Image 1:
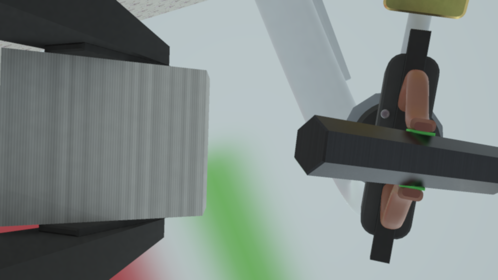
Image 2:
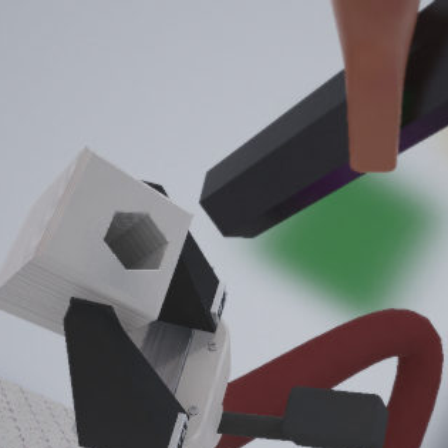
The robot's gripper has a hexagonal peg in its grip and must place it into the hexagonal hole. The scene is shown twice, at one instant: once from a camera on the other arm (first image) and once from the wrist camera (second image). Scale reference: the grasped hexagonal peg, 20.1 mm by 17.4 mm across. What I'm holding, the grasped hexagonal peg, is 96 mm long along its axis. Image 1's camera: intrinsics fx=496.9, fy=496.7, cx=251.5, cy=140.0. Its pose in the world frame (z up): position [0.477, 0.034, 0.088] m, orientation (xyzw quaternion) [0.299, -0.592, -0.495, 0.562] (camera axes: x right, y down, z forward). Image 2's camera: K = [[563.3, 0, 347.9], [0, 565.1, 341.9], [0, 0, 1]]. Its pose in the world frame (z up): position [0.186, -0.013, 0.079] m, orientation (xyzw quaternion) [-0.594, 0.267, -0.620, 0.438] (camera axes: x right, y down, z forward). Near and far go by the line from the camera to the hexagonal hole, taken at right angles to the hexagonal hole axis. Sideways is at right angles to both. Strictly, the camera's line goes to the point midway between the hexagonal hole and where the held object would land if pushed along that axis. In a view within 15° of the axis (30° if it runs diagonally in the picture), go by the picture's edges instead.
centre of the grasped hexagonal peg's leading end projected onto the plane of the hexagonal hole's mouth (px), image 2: (158, 251)

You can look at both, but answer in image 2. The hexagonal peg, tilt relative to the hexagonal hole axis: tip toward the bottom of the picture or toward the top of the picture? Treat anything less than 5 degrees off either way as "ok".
ok

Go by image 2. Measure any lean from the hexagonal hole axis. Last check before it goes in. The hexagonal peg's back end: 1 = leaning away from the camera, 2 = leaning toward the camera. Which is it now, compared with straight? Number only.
1
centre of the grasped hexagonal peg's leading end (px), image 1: (309, 144)

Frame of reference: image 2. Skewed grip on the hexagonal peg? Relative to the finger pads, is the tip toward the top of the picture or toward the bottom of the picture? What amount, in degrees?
down, 1 degree

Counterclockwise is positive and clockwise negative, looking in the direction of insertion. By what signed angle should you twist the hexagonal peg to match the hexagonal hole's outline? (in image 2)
-2°
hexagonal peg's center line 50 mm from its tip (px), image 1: (418, 160)
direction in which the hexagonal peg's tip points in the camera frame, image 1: [-0.87, -0.12, -0.47]
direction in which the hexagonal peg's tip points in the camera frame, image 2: [-0.74, 0.25, 0.62]

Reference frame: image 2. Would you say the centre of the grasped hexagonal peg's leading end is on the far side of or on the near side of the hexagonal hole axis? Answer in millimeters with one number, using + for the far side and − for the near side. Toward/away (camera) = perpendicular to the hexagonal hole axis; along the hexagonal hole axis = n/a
3.4

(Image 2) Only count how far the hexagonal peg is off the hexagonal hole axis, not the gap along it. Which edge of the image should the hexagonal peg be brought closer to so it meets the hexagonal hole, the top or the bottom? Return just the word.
top
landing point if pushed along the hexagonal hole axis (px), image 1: (199, 141)
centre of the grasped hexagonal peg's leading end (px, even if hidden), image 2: (229, 206)
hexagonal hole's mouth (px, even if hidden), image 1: (190, 140)
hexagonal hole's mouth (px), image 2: (138, 240)
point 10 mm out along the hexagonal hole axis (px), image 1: (220, 141)
